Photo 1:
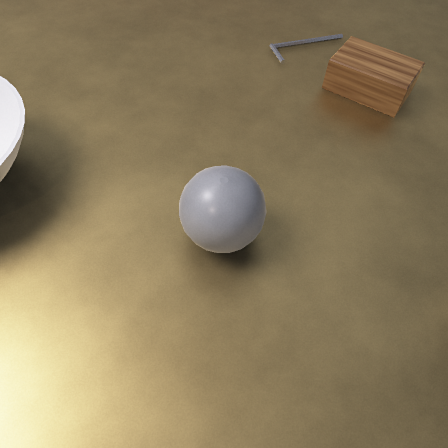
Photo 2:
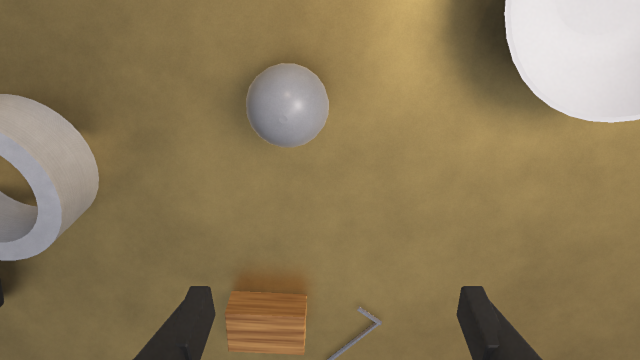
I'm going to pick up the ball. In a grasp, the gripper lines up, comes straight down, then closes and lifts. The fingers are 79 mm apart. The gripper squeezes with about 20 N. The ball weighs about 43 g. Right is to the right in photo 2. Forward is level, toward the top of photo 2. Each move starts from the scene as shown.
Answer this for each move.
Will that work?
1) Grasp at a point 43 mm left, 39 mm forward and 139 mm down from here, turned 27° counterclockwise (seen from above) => No
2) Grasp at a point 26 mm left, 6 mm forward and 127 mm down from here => No
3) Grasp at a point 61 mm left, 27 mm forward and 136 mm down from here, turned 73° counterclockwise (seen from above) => No
